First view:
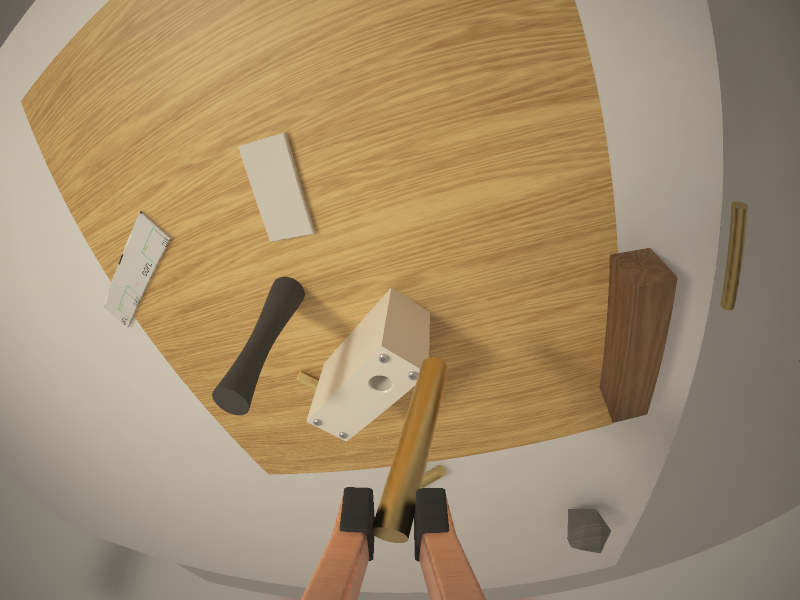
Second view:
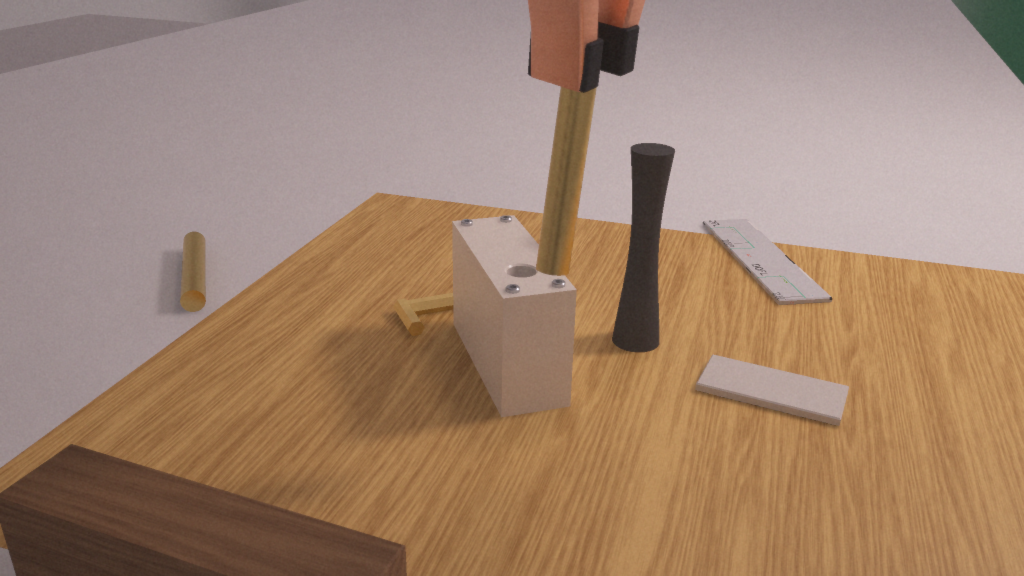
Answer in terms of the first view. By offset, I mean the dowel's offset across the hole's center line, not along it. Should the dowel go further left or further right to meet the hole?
left
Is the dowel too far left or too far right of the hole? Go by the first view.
right
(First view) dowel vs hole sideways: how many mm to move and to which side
24.9 mm, left
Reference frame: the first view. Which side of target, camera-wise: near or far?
Near.
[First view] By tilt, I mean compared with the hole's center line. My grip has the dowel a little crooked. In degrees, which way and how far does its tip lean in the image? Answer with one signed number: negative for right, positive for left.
-9°
